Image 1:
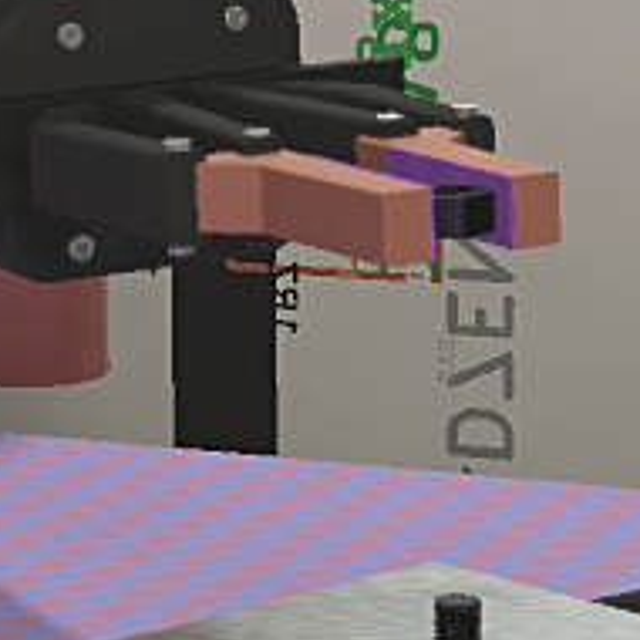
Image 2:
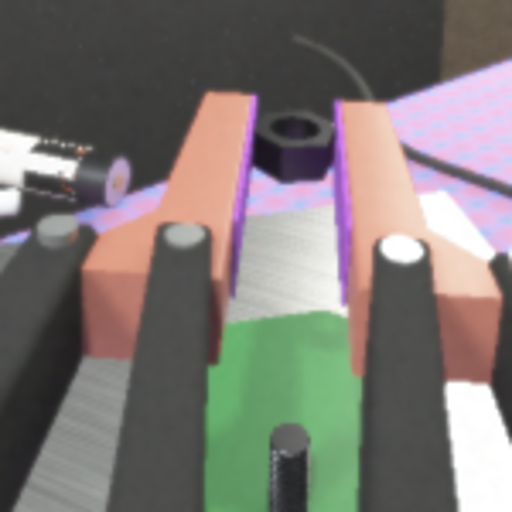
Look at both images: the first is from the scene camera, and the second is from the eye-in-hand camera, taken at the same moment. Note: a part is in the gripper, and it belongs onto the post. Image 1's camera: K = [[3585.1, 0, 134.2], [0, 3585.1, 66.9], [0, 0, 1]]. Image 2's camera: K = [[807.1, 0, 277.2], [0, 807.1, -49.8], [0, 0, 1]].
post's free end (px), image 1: (457, 599)
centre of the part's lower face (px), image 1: (450, 232)
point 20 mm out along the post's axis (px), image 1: (457, 477)
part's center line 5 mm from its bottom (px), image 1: (449, 201)
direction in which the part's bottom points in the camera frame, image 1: [0.05, 0.99, 0.14]
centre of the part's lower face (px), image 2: (292, 164)
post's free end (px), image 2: (290, 437)
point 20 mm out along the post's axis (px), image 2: (292, 348)
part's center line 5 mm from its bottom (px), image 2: (294, 137)
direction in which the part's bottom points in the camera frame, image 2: [-0.05, 0.97, 0.23]
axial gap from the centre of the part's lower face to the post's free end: 59 mm
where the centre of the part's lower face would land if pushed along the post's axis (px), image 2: (285, 451)
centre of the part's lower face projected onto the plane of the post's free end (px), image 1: (451, 594)
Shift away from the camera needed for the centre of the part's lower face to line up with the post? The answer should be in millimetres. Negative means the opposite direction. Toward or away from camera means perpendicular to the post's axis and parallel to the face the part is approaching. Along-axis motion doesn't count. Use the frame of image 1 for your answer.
-3
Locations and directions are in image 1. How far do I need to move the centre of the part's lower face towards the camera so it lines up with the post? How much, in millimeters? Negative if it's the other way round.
+3
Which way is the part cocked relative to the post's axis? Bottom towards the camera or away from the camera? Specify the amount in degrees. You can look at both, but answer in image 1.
away, 1°
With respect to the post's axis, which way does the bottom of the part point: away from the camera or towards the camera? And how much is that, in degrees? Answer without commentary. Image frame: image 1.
away, 1°
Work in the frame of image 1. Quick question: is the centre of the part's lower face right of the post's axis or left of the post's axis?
left
